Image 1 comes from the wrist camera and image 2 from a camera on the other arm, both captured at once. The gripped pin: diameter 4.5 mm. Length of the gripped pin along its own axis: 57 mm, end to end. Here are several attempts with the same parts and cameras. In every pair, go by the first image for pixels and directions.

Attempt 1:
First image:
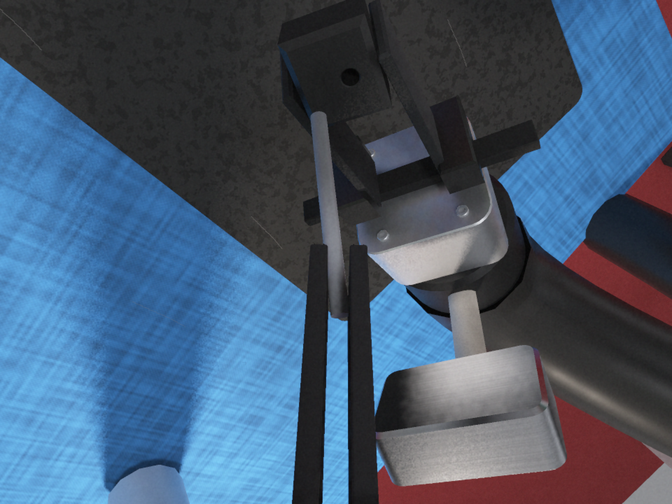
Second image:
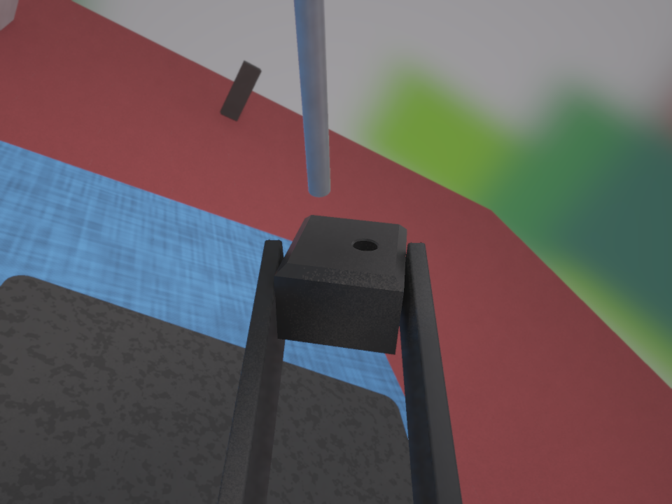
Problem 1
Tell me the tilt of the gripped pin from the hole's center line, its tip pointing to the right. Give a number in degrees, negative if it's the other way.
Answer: -7

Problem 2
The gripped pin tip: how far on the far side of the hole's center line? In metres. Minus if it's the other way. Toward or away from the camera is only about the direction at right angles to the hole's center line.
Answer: 0.006

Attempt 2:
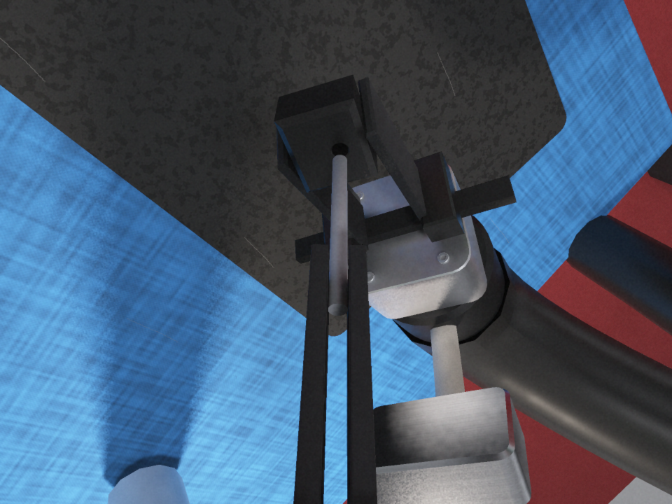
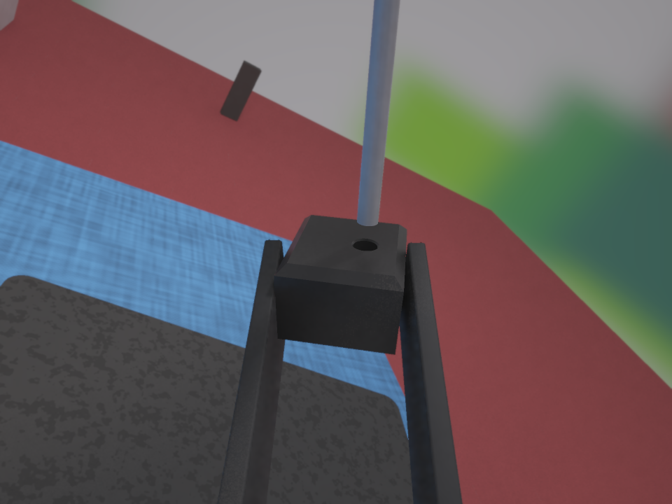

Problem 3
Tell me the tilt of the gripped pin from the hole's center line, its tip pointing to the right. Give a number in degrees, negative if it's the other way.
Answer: 0

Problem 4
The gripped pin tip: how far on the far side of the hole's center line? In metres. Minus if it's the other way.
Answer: 0.000

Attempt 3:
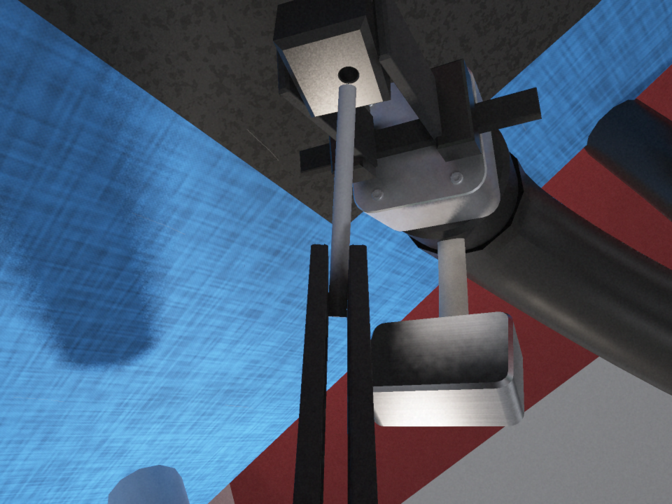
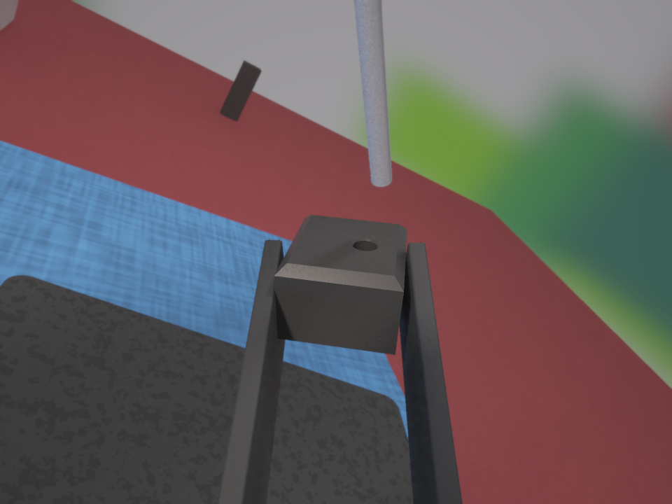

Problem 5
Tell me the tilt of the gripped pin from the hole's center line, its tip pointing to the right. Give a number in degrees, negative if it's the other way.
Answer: 1

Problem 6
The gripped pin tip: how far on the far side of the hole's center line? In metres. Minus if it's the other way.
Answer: -0.007

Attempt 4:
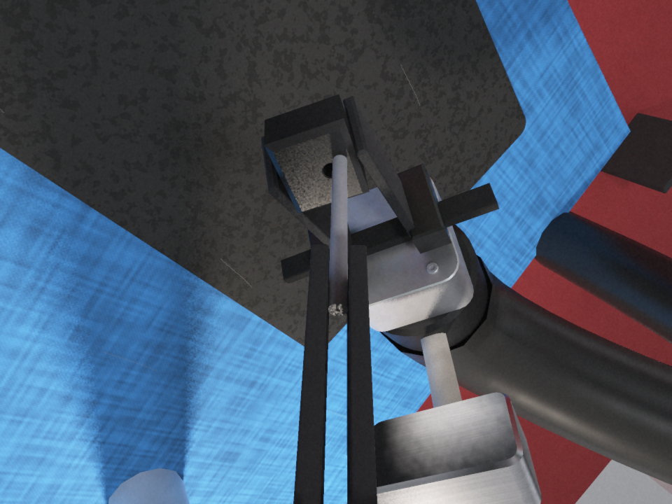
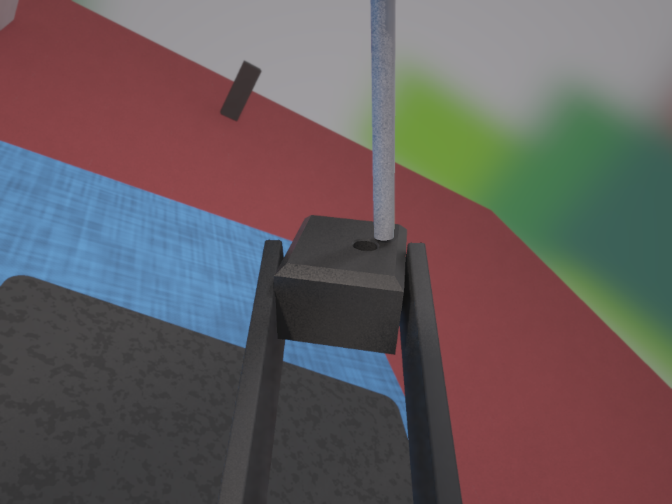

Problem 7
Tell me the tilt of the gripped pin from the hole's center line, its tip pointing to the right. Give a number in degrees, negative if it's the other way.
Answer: 6

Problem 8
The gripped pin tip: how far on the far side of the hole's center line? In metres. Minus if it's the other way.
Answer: -0.004

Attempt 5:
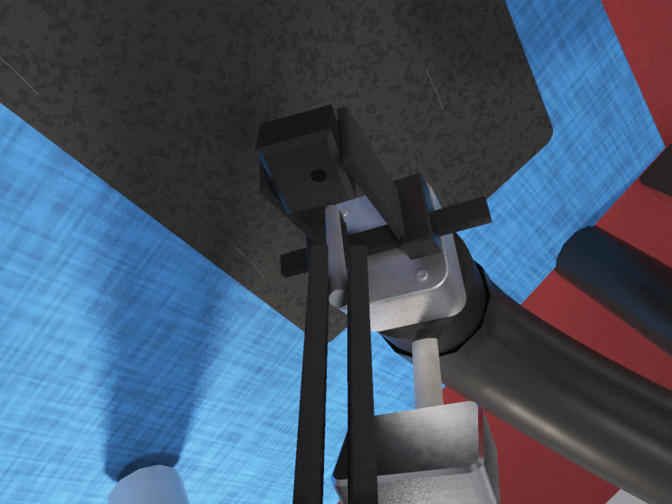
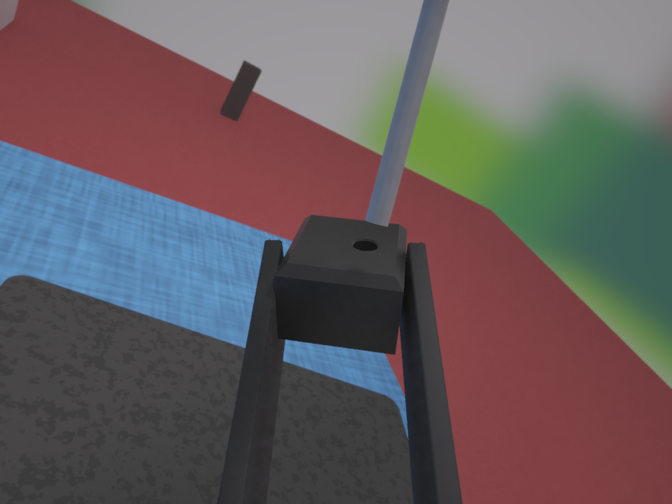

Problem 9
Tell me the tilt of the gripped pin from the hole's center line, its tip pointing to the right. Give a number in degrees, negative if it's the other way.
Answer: -2

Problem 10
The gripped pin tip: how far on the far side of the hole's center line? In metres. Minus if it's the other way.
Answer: 0.007

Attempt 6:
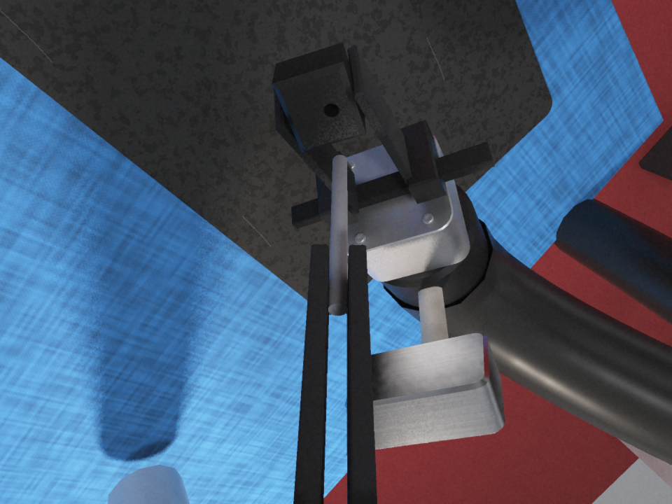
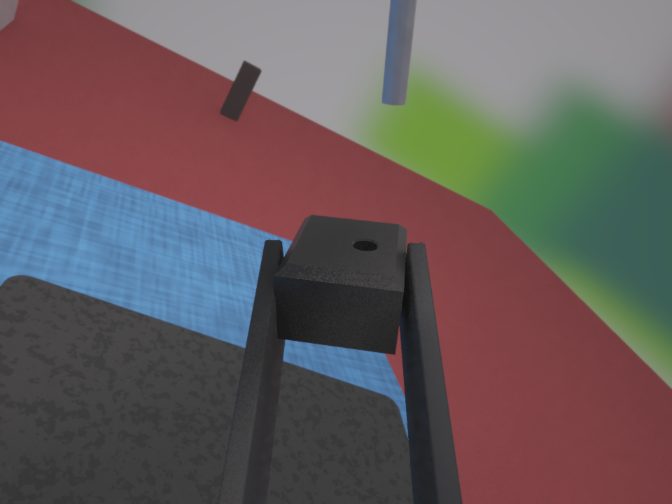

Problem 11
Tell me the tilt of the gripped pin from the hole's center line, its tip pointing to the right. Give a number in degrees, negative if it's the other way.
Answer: 1

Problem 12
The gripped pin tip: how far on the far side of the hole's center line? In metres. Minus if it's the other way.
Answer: 0.000
